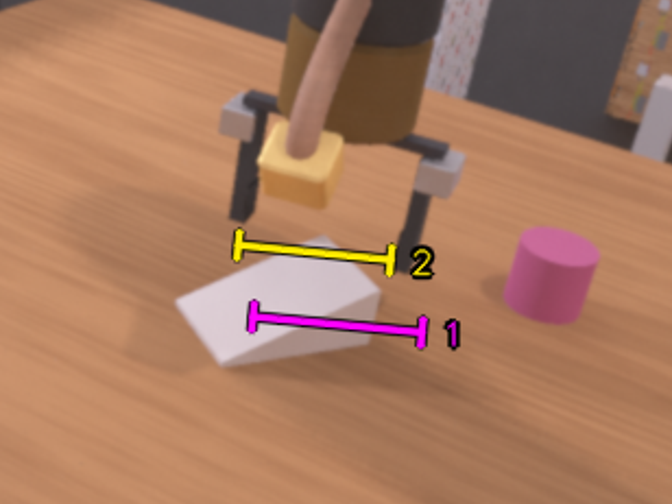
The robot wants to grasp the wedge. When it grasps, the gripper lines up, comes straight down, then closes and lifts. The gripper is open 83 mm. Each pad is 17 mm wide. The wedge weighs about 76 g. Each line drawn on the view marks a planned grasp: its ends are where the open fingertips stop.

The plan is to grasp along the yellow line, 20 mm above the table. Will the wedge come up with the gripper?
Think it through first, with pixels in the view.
Open fingertips: (238, 245) and (390, 259)
Way in: clear.
The fingers overlap it by 12 mm from their tips.
They meet a corner or a slope.
That's too steep for friction to hold.
Answer: No.
